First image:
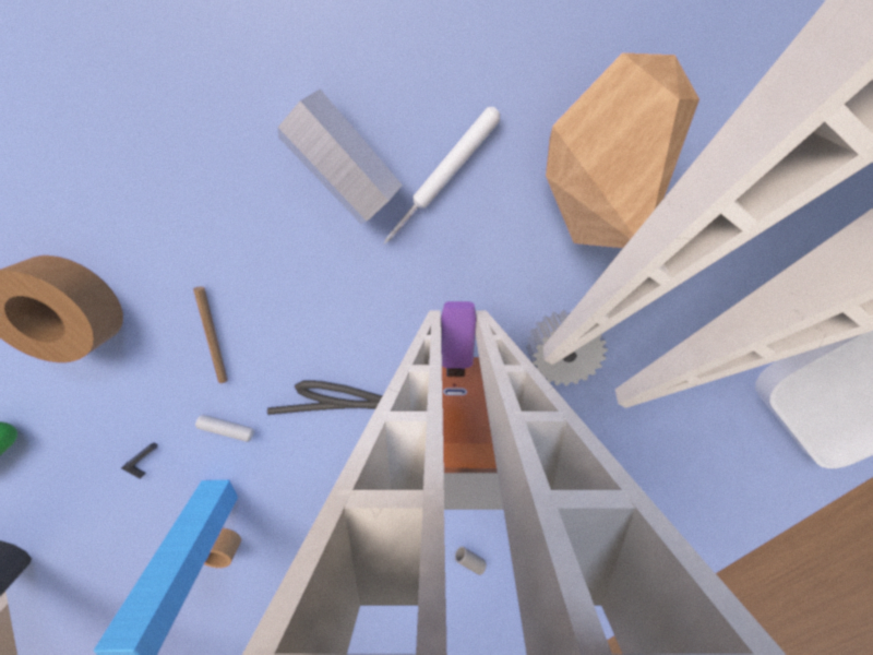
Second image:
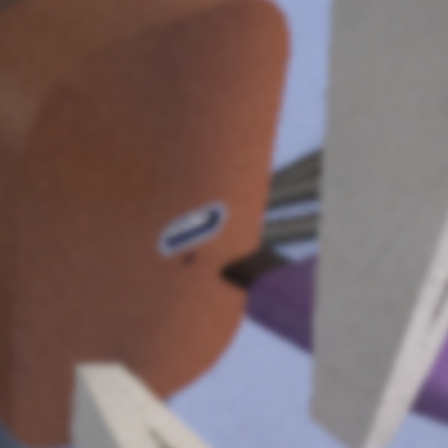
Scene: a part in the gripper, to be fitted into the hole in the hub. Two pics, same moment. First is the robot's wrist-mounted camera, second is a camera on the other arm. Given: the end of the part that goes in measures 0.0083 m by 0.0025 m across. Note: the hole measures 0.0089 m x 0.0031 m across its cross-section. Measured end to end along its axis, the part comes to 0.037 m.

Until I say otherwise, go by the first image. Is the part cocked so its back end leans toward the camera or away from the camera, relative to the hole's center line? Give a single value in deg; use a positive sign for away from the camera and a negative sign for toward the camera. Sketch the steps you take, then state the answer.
Tip at [455, 375]
30 mm back along its center line: [458, 319]
If it were straight, that would be at [457, 315]
The difference has a component of 3.7 px toward the camera
At about 1.22 px/mm, that's 3.7 / 1.22 = 3.0 mm
Its back end leans asin(3.0 / 30) = 6° that way, so its tip points away from the camera
Answer: -6
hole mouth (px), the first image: [455, 391]
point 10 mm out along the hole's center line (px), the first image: [455, 373]
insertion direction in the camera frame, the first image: [0.00, 0.86, 0.51]
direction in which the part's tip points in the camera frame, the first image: [-0.01, 0.81, 0.59]
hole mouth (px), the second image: [192, 228]
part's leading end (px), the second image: [244, 262]
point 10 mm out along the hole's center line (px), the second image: [249, 266]
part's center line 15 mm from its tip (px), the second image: [338, 312]
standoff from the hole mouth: 9.1 mm
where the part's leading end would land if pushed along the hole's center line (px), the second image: [192, 228]
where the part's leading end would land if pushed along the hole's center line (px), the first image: [455, 391]
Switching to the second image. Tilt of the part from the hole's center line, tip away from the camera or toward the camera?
away
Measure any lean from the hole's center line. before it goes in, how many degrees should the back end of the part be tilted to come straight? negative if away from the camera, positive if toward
-4°
